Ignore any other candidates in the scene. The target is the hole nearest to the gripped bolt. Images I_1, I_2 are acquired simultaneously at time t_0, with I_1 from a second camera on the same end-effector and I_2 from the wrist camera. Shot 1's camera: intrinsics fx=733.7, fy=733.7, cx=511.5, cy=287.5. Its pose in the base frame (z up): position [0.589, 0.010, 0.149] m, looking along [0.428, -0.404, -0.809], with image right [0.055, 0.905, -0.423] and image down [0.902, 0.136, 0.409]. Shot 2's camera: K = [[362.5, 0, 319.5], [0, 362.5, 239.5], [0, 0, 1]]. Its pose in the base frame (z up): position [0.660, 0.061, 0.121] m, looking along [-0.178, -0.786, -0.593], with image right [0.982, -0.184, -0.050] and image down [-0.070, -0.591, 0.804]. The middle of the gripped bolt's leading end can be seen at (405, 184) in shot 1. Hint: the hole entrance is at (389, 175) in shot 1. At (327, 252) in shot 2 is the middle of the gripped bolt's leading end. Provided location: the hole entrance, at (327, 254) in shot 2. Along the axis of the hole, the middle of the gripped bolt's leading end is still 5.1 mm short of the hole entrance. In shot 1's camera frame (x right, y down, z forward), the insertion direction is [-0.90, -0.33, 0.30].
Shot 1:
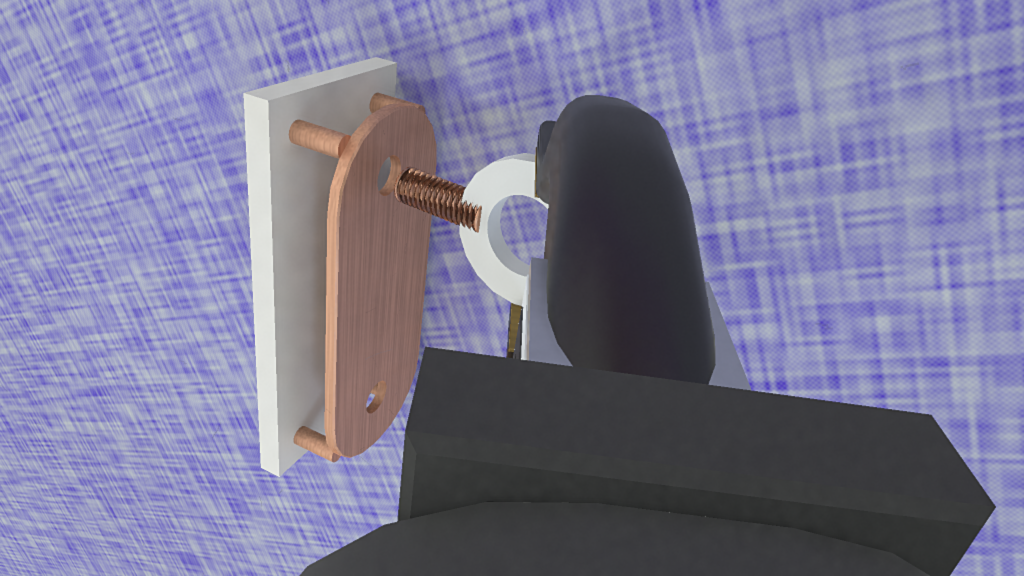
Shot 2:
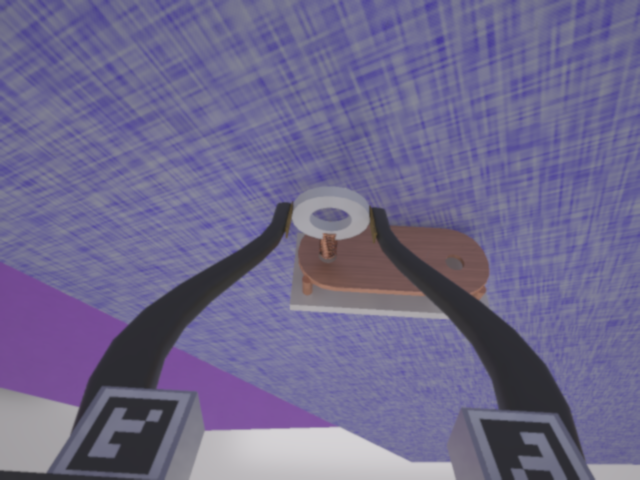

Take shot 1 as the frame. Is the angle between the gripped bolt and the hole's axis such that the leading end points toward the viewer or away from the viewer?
Away

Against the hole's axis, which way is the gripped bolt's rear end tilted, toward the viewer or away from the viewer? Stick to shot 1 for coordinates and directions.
Toward

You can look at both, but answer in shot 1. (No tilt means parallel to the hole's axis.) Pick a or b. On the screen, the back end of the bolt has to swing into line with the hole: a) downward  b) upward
b

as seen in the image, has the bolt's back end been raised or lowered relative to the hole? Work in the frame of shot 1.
it's been lowered.

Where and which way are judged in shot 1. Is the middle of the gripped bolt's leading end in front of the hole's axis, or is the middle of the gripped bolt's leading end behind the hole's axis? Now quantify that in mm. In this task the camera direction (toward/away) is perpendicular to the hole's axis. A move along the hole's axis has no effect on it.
In front, 2 mm

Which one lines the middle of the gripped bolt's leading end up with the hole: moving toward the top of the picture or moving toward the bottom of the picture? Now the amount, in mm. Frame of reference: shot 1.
Up, 1 mm
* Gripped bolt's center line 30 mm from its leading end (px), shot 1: (528, 232)
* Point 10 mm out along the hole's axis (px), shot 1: (429, 189)
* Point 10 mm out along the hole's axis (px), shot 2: (328, 242)
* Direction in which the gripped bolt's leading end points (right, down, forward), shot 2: [-0.02, 0.51, 0.86]
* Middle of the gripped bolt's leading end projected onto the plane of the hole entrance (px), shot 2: (327, 258)
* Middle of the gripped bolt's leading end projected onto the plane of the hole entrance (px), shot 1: (384, 177)
